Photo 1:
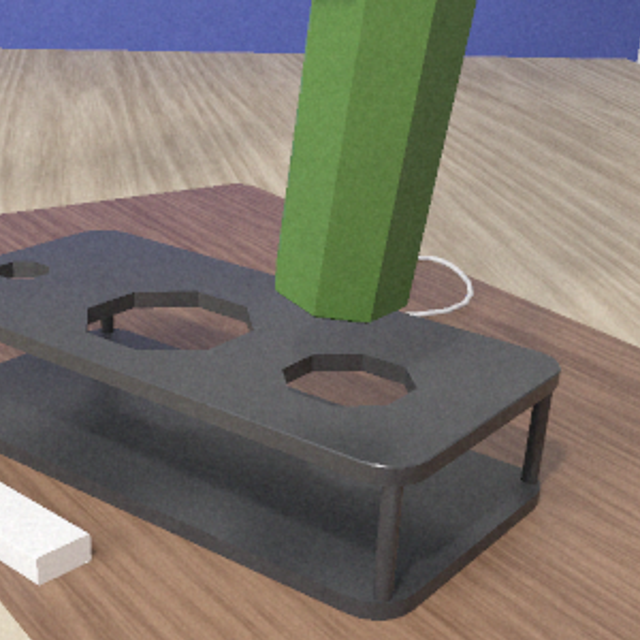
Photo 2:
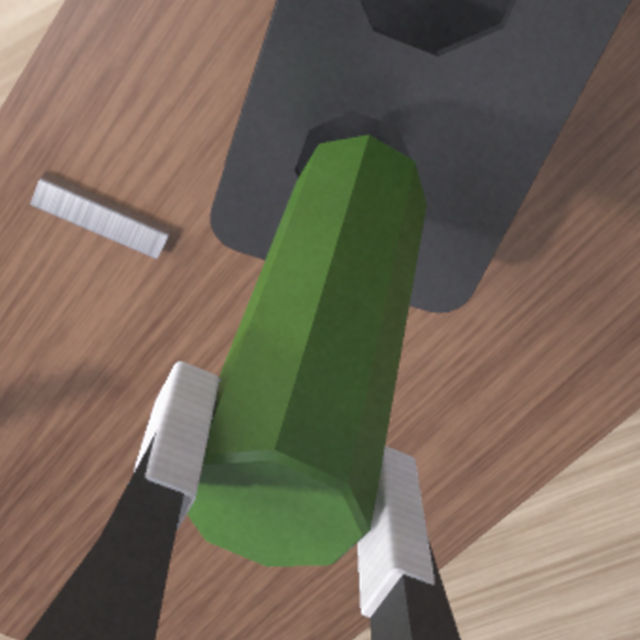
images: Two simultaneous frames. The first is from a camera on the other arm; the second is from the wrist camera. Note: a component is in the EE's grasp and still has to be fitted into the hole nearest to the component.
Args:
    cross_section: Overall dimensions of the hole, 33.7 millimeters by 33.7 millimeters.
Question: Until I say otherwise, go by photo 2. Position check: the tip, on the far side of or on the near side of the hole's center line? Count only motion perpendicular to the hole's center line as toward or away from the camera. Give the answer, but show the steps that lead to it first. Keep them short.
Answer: Photo 2: tip at [362, 190], hole at [354, 169]
Photo 1: tip at [340, 287], hole at [348, 378]
Let g be the gap along the axis, d the offset away from photo 2's camera, and s the offset to the right in photo 2
s ≈ 2.0 mm
In photo 2 it looks 5.7 mm out along the axis: 0.4 g + 0.92 d - 0.01 s = 5.7
In photo 1 it looks 23.0 mm out along the axis: 0.92 g - 0.07 d + 0.39 s = 23.0
Solving: g = 23.8 mm, d = -4.1 mm
So: near side
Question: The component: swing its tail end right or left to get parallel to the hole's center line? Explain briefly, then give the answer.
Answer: Tip at [362, 190]
50 mm back along its center line: [328, 310]
If it were straight, that would be at [367, 286]
The difference has a component of 40.4 px left
At about 4.41 px/mm, that's 40.4 / 4.41 = 9.2 mm
Its tail end leans asin(9.2 / 50) = 11° that way, so its tip points right
So: right
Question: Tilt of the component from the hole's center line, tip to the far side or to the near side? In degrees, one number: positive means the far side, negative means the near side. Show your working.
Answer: Tip at [362, 190]
50 mm back along its center line: [328, 310]
If it were straight, that would be at [367, 286]
The difference has a component of 25.5 px to the far side
At about 3.71 px/mm, that's 25.5 / 3.71 = 6.9 mm
Its tail end leans asin(6.9 / 50) = 8° that way, so its tip points to the near side
So: -8
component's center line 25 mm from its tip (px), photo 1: [356, 197]
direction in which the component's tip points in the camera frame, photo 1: [-0.13, 0.74, 0.66]
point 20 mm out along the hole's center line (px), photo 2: [355, 198]
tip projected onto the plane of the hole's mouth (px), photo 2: [360, 155]
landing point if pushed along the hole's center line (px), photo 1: [334, 373]
